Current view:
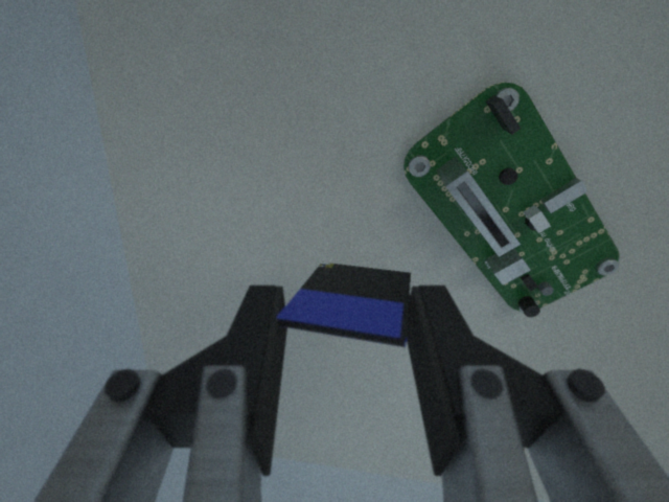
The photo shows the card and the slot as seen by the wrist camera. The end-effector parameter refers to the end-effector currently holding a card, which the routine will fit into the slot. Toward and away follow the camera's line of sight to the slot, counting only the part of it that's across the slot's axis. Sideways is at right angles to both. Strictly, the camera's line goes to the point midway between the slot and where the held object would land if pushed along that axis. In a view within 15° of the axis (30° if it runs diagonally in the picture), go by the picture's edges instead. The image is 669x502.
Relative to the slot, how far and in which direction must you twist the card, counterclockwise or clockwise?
Twist it 48° clockwise.

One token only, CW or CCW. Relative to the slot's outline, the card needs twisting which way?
CW

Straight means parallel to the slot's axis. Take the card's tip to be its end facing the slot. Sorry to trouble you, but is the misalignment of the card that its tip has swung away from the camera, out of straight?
Yes

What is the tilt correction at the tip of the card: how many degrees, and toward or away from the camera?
16° toward the camera

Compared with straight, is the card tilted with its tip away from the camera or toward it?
It's tilted with its tip away from the camera.

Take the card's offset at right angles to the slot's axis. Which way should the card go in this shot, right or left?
It should go right.

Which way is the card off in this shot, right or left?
It's off to the left.

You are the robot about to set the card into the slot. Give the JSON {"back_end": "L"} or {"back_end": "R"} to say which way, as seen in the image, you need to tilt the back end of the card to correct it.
{"back_end": "R"}
